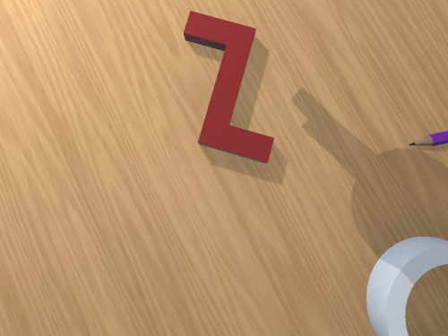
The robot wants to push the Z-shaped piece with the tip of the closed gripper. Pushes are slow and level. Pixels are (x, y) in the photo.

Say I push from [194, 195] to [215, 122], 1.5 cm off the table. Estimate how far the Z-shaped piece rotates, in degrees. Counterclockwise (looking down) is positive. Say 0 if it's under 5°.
0
